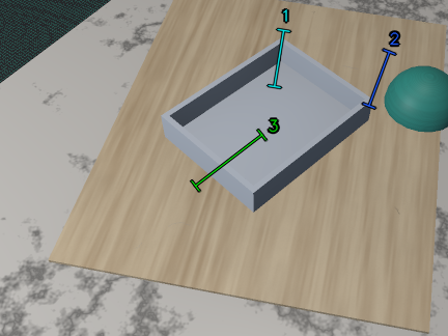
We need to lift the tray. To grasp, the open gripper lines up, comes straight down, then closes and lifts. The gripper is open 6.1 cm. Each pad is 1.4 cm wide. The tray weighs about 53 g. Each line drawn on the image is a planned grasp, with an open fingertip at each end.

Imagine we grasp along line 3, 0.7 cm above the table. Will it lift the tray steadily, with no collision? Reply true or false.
true
